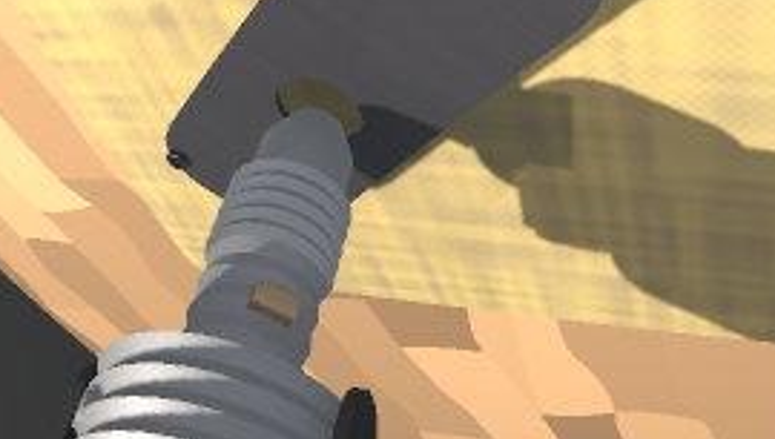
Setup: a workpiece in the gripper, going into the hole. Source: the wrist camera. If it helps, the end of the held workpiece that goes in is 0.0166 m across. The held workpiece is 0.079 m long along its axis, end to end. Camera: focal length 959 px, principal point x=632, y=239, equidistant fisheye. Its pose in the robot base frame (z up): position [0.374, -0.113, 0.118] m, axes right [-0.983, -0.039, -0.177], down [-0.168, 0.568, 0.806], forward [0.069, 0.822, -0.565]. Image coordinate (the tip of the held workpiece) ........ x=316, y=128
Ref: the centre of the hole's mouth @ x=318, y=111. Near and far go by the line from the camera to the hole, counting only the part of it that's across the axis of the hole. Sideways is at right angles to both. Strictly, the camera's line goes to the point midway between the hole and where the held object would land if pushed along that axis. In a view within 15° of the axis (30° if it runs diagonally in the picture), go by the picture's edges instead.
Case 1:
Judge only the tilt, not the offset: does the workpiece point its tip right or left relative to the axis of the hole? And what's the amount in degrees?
5° left
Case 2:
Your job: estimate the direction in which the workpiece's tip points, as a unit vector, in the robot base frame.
[0.14, 0.09, -0.99]
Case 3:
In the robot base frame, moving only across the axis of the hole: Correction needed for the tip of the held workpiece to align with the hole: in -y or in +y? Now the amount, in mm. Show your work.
Move right ≈ -1.0 mm, along [-0.87, 0.49, 0.00]
Move away from the camera ≈ -2.3 mm, along [0.49, 0.87, 0.00]
y: -1.0 × 0.49 + -2.3 × 0.87 = -2.5 mm
Final answer: 2.5 mm -y
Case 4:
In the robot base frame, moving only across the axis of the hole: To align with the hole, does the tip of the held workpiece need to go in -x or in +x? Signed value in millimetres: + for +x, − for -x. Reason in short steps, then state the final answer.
Move right ≈ -1.0 mm, along [-0.87, 0.49, 0.00]
Move away from the camera ≈ -2.3 mm, along [0.49, 0.87, 0.00]
x: -1.0 × -0.87 + -2.3 × 0.49 = -0.3 mm
Final answer: -0.3
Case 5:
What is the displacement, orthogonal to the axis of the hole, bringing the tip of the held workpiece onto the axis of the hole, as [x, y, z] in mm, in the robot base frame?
[-0.3, -2.5, 0.0]
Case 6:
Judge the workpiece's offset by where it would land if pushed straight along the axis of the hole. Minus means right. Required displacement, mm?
1.0 mm
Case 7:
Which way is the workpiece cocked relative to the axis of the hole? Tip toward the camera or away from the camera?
Away
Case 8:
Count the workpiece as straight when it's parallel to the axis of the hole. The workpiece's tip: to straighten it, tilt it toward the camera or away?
Toward, by 9°.
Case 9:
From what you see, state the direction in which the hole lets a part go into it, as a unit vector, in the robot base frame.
[0.00, 0.00, -1.00]
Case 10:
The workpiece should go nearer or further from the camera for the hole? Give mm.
Nearer, 2.3 mm.
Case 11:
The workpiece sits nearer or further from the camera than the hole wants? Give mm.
Further, 2.3 mm.
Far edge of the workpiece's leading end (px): x=308, y=145
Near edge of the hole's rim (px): x=331, y=85
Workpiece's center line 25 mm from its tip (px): x=278, y=236
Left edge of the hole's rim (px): x=276, y=90
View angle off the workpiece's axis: 47°
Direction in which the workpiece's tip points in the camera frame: [0.03, -0.77, 0.64]
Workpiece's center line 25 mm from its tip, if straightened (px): x=262, y=242
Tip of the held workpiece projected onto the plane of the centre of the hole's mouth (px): x=320, y=120
